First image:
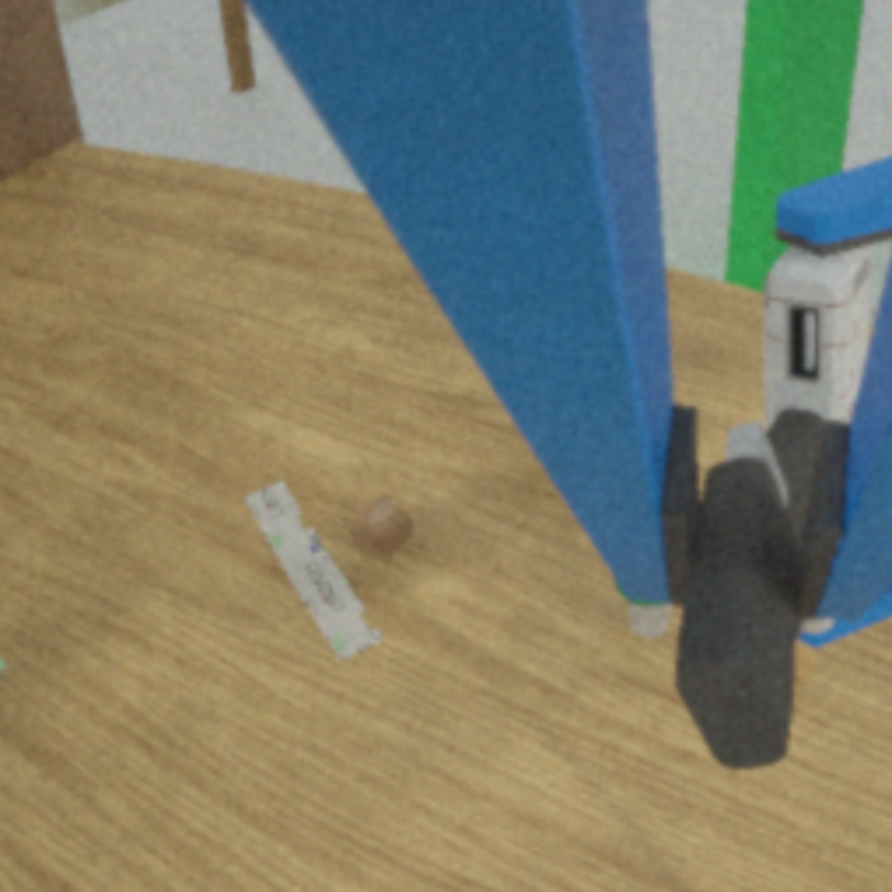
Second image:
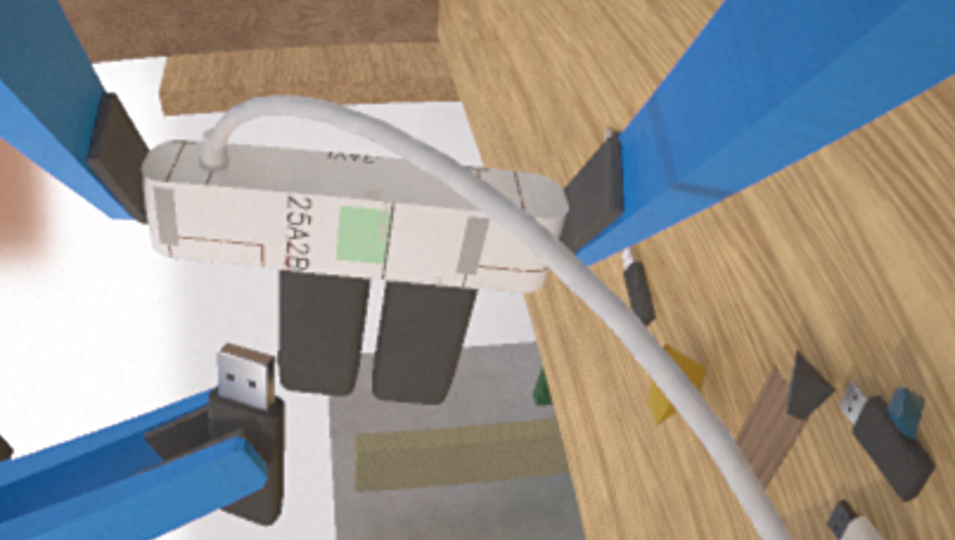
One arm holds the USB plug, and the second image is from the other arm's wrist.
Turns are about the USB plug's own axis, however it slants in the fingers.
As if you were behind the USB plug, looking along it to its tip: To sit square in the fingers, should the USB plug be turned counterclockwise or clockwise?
Clockwise

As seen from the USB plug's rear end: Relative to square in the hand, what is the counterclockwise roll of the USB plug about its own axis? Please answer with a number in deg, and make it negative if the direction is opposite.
+24
